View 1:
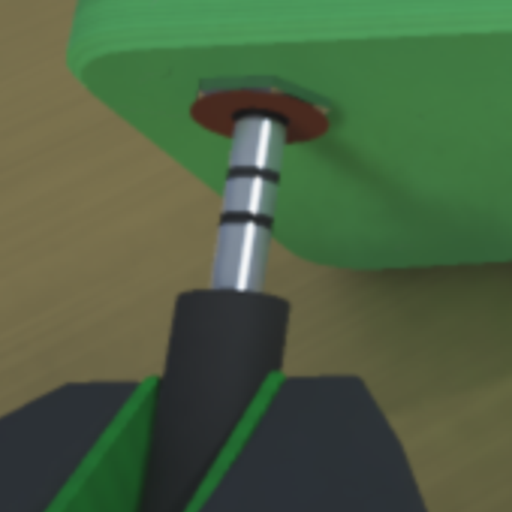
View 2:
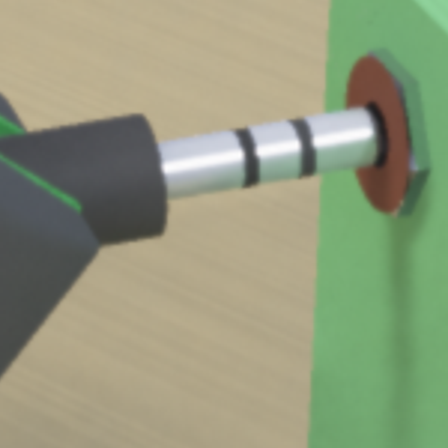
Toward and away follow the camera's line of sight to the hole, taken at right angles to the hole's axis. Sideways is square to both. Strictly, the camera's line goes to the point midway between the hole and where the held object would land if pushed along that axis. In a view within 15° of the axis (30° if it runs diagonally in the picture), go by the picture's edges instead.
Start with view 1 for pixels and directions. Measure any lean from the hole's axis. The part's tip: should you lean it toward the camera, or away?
away

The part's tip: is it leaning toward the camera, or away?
toward
